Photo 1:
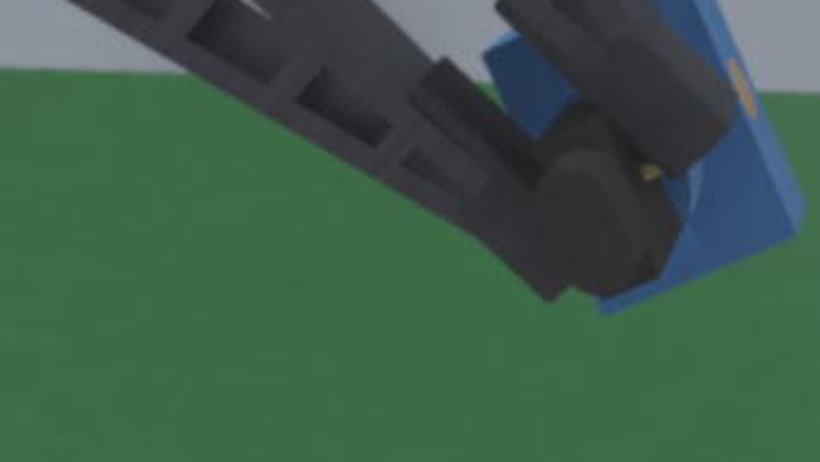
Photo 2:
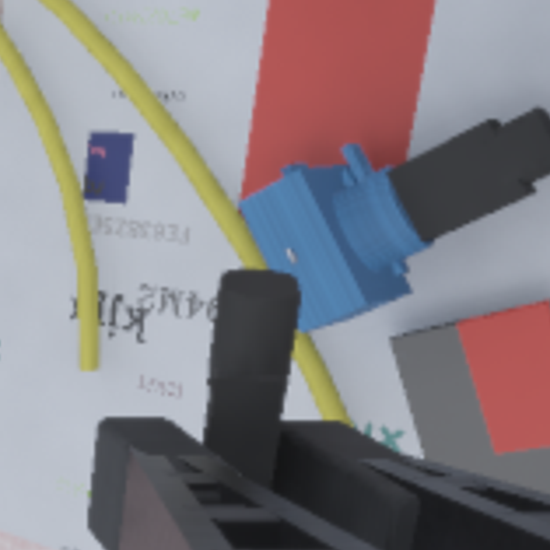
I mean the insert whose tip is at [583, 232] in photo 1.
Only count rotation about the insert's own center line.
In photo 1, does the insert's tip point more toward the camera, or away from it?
toward
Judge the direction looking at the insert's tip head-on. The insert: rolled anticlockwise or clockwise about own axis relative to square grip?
clockwise
